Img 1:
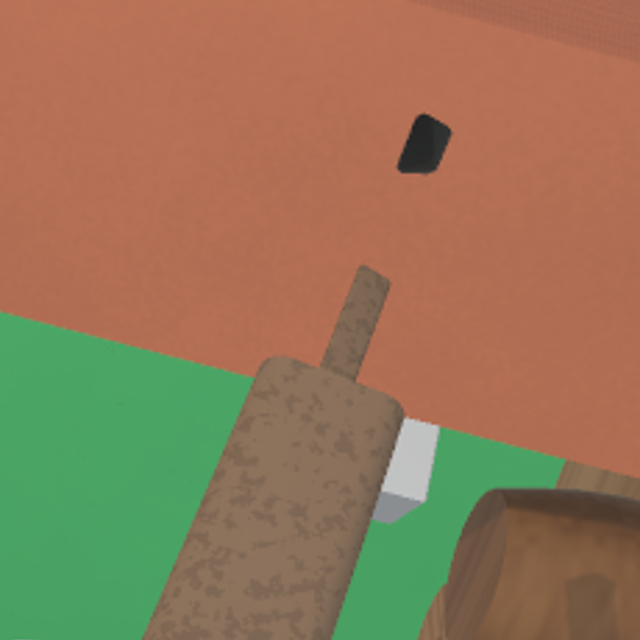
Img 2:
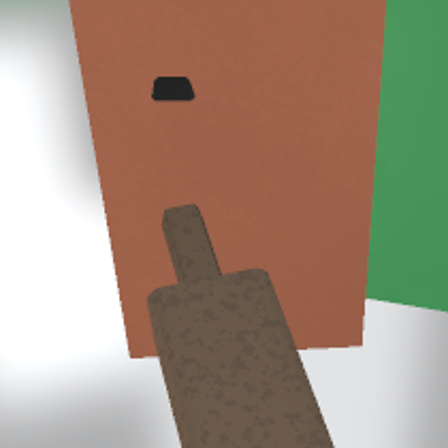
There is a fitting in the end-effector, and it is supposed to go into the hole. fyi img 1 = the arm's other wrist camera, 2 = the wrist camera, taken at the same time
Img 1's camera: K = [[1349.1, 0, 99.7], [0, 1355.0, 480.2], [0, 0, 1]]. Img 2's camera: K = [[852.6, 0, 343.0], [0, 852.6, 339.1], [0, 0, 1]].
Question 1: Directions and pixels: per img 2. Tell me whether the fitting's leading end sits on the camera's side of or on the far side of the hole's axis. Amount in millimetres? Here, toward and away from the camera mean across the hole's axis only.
far side, 4 mm
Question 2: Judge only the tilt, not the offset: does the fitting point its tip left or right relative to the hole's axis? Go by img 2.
left
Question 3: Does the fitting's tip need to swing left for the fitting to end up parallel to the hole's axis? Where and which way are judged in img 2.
no
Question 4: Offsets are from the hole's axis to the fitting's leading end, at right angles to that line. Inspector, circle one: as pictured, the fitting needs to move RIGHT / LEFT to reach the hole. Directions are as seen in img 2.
Left
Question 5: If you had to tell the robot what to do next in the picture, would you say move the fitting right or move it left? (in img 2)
I'd say move it left.
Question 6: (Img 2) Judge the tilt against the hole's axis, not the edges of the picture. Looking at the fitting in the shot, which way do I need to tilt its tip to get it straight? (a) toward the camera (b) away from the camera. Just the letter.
b
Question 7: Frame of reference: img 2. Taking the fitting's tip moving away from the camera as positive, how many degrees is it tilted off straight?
-9°
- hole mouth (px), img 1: (425, 146)
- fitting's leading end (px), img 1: (368, 291)
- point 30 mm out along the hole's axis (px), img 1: (438, 358)
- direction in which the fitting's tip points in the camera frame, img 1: [0.36, -0.73, 0.58]
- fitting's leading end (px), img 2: (181, 214)
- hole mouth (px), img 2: (172, 89)
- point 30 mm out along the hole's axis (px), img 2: (164, 218)
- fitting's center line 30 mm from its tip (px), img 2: (250, 433)
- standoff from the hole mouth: 22 mm
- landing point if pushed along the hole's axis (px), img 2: (184, 120)
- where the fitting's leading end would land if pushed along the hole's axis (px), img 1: (368, 145)
